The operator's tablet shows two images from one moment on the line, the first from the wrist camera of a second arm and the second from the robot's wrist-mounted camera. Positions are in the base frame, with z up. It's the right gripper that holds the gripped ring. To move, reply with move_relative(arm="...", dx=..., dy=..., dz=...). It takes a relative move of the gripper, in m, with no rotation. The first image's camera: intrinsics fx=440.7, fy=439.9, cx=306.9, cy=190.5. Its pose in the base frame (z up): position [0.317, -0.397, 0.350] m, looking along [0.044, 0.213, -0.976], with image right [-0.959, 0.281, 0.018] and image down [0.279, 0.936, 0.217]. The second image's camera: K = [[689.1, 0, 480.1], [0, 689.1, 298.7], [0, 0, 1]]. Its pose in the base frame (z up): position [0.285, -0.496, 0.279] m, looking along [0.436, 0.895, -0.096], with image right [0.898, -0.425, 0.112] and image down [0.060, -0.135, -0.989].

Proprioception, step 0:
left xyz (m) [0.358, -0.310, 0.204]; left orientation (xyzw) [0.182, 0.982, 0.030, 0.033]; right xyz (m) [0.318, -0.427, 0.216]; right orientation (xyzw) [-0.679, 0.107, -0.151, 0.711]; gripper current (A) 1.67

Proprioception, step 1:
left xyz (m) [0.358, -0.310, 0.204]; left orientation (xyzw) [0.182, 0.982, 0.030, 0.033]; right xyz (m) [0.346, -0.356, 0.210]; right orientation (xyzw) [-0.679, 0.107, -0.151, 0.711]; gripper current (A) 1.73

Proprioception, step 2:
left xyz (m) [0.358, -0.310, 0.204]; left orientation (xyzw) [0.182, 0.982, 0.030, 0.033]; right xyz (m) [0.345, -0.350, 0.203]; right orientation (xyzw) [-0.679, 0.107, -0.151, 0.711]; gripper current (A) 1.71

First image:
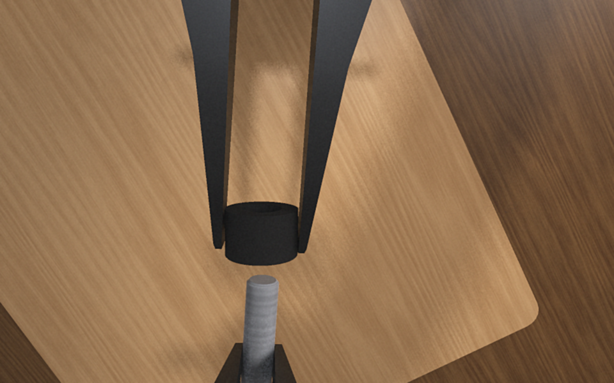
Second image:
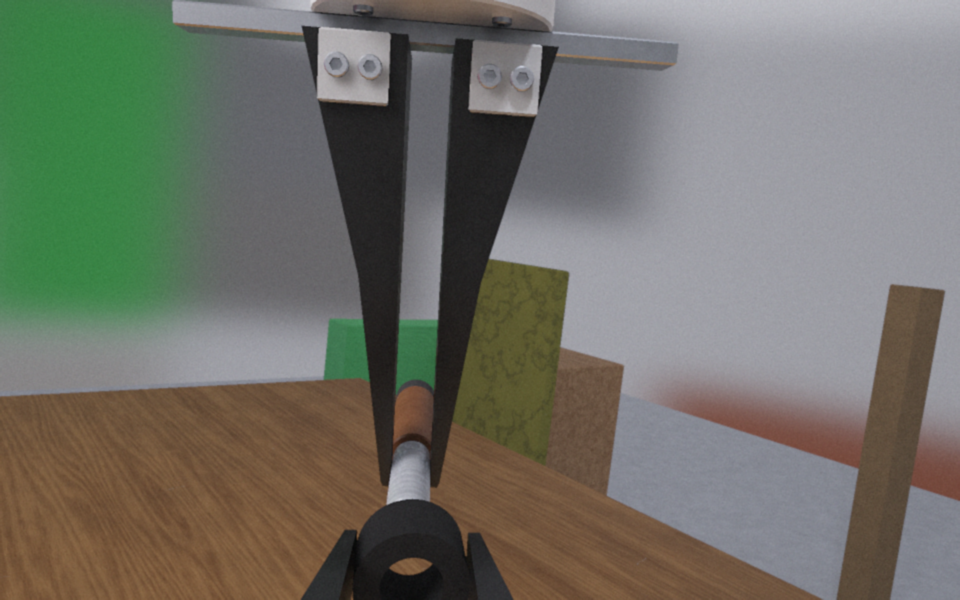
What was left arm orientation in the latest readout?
[0.182, 0.982, 0.030, 0.033]
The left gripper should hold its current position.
move_relative(arm="left", dx=0.000, dy=0.000, dz=0.000)
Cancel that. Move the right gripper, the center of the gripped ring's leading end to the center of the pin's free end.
move_relative(arm="right", dx=0.002, dy=0.008, dz=0.003)
